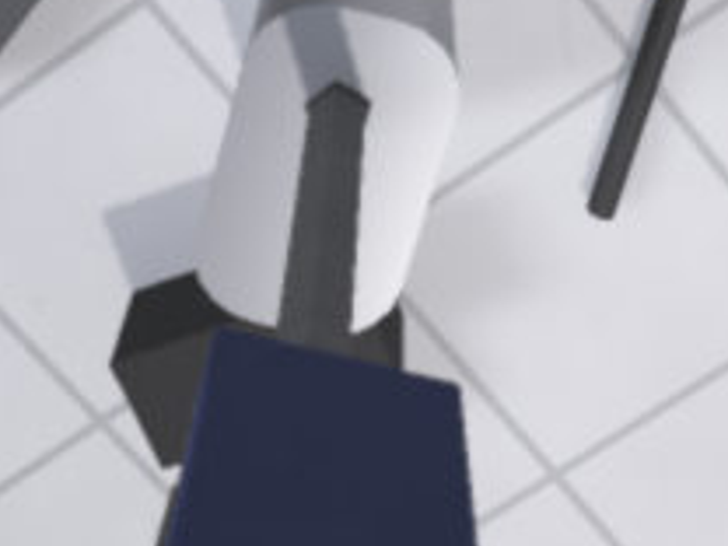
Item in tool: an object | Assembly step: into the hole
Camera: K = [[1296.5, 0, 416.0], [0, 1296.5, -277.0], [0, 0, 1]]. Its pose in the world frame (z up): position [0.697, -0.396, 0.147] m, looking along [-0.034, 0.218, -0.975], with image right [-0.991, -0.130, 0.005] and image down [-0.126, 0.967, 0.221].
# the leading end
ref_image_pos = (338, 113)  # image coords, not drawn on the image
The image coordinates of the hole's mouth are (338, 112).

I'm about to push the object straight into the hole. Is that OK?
Yes. It's lined up and straight, so guide it straight in.
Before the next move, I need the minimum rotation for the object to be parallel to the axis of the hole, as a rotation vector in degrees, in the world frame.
[0, 0, 0]
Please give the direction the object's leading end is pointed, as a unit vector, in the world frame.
[0.00, 0.00, -1.00]
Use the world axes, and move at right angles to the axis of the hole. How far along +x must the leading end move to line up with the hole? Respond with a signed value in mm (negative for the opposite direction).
0.0
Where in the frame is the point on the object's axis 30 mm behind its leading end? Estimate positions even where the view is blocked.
(321, 275)
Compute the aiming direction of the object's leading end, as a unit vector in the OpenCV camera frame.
[-0.01, -0.22, 0.98]
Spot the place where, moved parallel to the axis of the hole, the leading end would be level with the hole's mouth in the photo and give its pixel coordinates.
(338, 112)
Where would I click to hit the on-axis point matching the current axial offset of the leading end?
(338, 113)
